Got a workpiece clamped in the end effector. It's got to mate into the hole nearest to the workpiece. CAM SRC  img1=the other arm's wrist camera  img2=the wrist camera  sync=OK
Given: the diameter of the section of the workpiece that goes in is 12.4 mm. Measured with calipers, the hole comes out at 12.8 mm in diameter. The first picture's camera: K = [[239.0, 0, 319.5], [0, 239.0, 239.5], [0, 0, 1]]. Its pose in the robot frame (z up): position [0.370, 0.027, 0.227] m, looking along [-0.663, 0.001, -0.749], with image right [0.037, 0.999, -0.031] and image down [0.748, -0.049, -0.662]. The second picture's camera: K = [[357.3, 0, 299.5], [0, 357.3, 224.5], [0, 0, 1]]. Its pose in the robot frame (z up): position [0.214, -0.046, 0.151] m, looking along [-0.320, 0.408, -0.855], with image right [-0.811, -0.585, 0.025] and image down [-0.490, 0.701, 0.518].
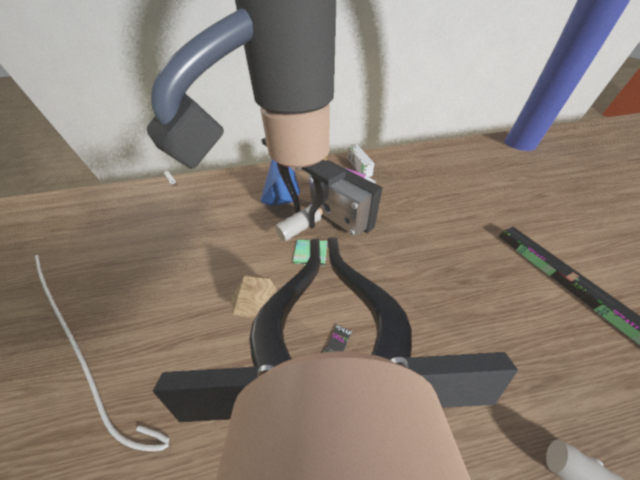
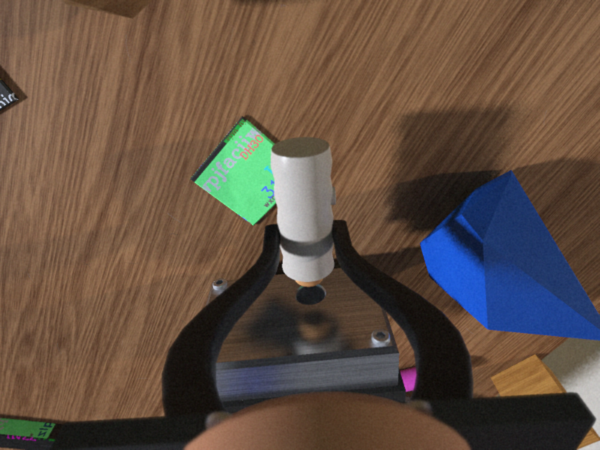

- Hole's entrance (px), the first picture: (326, 207)
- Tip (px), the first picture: (319, 210)
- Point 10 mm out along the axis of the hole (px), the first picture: (320, 211)
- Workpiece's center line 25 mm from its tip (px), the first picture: (302, 219)
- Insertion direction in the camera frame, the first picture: [0.71, -0.54, 0.45]
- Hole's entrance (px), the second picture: (310, 293)
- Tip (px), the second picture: (309, 277)
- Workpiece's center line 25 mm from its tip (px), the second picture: (305, 227)
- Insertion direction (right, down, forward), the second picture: [0.12, 0.85, 0.52]
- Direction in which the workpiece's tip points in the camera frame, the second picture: [0.06, 0.84, 0.53]
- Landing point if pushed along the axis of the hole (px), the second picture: (311, 298)
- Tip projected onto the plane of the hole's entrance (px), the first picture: (326, 205)

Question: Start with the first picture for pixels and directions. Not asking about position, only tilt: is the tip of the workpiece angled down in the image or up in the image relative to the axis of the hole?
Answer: Down

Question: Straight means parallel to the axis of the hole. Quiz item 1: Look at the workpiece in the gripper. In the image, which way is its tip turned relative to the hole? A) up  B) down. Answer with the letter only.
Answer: B

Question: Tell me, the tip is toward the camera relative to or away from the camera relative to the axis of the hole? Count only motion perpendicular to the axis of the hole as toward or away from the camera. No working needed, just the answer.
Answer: Toward

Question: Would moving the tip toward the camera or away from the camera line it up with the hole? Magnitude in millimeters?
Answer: 2.2 mm away

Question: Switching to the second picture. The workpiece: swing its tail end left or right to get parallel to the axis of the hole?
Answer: Left

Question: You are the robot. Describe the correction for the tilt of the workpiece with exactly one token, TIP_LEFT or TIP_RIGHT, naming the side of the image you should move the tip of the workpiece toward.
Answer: TIP_RIGHT

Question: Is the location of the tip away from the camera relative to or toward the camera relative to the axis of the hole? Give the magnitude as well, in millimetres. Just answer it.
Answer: 3.2 mm toward

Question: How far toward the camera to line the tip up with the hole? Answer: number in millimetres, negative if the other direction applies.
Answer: -3.2
